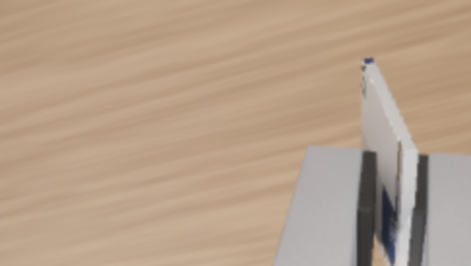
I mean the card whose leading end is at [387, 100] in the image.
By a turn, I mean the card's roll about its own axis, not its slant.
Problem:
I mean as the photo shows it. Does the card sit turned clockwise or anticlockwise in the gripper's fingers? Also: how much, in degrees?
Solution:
19 degrees anticlockwise
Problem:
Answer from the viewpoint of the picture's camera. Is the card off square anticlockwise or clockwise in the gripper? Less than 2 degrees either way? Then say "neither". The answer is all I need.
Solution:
Anticlockwise
